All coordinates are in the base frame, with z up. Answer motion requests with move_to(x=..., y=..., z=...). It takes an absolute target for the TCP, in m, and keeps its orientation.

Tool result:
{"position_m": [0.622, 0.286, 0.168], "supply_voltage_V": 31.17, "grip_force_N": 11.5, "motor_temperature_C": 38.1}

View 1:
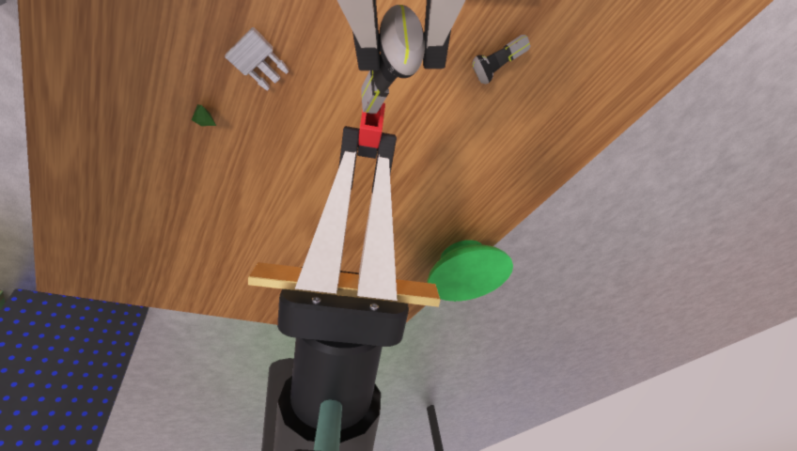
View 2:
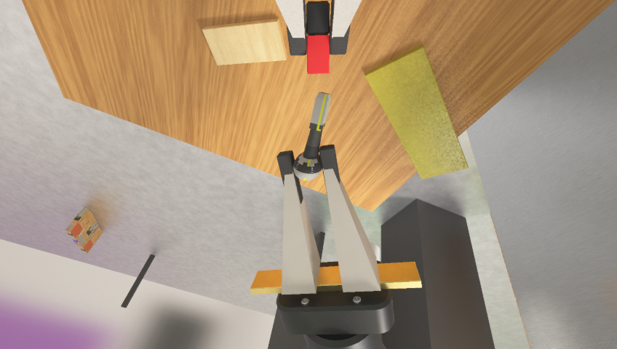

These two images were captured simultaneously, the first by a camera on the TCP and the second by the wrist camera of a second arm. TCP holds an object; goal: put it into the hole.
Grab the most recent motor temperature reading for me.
38.1 C
